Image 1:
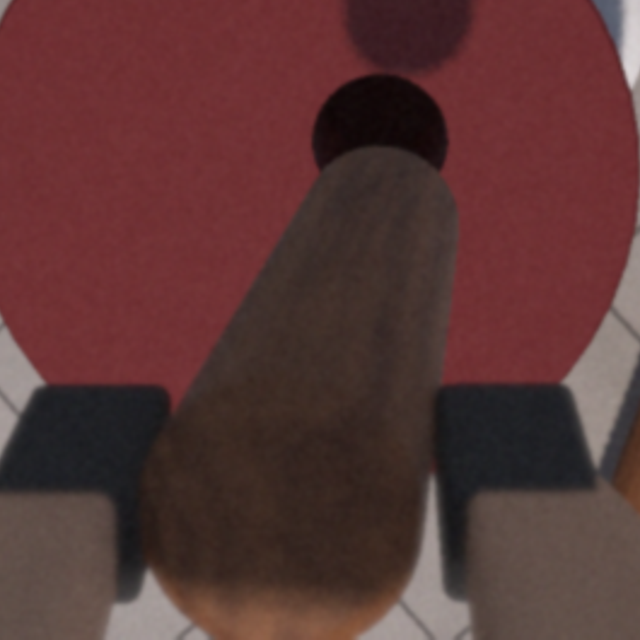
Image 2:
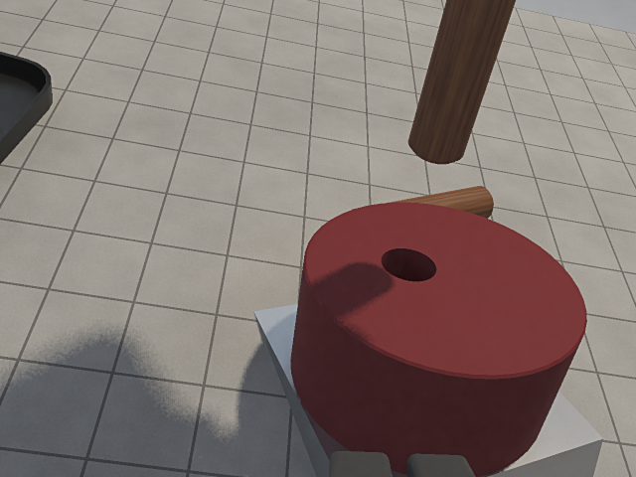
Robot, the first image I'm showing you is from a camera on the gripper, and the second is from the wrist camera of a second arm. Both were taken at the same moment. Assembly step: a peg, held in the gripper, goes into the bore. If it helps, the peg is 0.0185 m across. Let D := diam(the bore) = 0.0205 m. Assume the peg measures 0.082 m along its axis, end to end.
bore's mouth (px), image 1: (380, 141)
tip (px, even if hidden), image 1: (381, 220)
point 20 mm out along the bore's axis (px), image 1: (380, 174)
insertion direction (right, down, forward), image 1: [-0.02, -0.13, 0.99]
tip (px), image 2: (434, 152)
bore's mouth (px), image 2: (408, 264)
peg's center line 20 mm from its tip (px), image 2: (451, 97)
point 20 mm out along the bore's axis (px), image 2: (419, 218)
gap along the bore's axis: 45.9 mm
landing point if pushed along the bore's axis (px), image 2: (407, 265)
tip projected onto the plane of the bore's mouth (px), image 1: (380, 134)

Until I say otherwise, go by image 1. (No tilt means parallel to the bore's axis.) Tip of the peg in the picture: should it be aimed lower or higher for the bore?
higher

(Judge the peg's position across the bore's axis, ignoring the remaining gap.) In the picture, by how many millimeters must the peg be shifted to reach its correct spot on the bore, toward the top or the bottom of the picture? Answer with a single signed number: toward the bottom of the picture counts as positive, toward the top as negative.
+1.0 mm

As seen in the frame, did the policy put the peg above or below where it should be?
Above
